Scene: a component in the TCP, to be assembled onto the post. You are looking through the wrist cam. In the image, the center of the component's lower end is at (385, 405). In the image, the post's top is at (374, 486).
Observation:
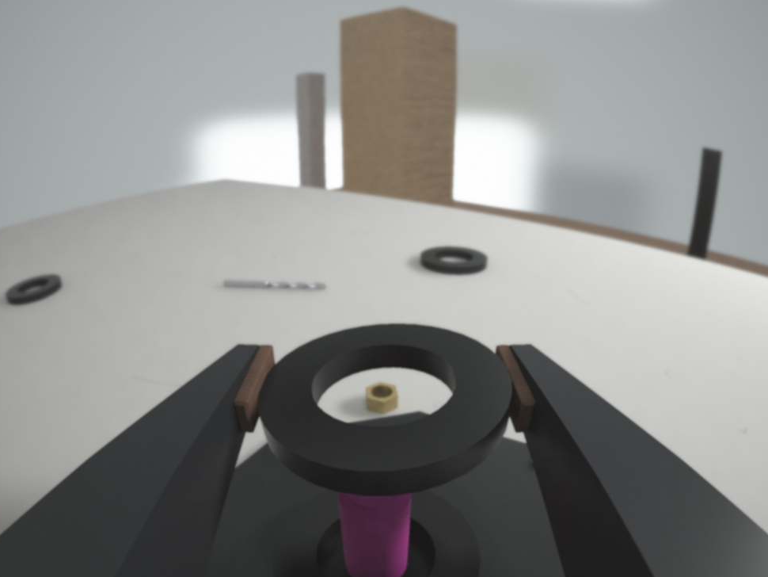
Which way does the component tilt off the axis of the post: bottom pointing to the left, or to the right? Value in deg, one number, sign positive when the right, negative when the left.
4

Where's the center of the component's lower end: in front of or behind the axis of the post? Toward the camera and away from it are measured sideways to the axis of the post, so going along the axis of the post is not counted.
behind

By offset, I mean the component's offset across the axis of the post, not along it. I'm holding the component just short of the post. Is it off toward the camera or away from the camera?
It's off away from the camera.
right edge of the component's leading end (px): (505, 394)
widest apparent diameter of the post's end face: 55 px
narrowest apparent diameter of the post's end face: 40 px
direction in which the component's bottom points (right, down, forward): [0.07, 0.93, 0.36]
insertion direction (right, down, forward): [0.00, 0.93, 0.36]
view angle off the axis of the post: 42°
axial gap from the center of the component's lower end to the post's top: 11.0 mm
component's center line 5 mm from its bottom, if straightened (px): (385, 380)
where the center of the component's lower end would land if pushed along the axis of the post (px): (385, 451)
